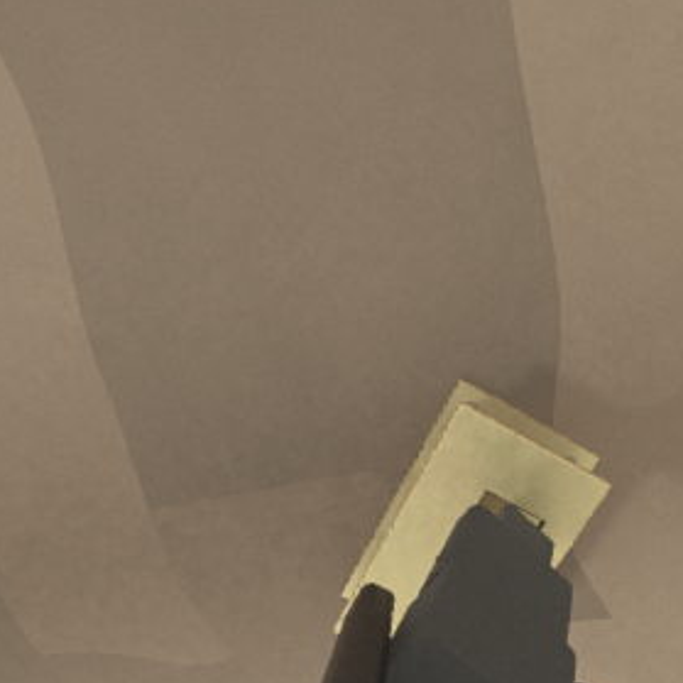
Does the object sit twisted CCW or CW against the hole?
It sits twisted 12° CW.

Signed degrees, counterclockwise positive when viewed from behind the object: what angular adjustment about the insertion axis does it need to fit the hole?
+12

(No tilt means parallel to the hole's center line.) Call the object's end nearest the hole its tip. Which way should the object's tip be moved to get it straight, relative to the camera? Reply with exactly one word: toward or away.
toward

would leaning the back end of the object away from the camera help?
yes

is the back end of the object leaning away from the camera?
no

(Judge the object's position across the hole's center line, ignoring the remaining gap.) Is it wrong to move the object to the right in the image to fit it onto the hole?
Yes

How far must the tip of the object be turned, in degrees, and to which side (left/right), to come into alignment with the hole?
8 degrees, left

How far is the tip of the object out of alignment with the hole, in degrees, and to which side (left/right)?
8 degrees, right

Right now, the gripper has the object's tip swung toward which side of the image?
Right

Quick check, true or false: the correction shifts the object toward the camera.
True
